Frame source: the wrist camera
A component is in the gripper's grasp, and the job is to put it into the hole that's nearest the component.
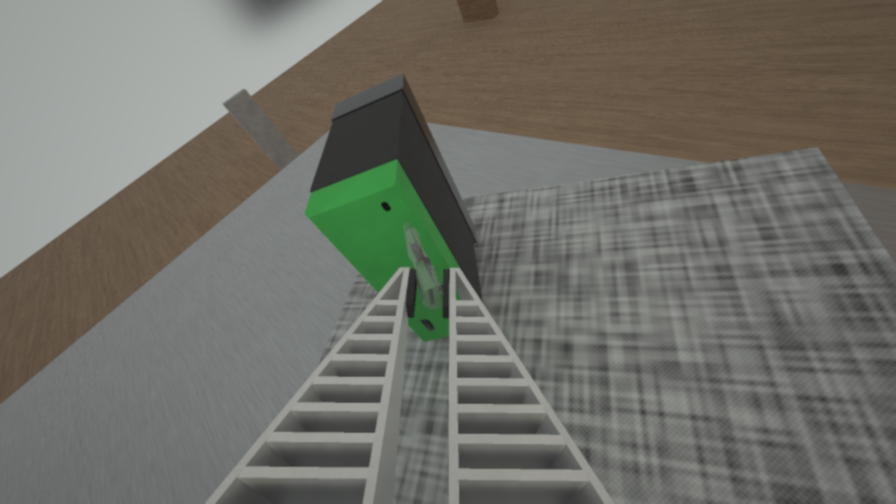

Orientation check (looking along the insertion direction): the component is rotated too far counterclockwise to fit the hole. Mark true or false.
False

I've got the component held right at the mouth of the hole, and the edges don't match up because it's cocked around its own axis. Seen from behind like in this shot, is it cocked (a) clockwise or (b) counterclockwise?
a

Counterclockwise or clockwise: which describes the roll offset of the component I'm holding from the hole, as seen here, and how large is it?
Clockwise, 19°.

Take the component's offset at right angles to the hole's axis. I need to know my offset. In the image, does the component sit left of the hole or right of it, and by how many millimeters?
Right of it, 9 mm

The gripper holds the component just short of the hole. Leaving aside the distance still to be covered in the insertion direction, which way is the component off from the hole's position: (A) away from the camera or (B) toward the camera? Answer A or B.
A

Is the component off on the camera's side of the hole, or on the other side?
the other side

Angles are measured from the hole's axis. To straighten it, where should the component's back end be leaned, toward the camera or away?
It should be leaned away from the camera.

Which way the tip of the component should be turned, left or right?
It should be turned to the right.
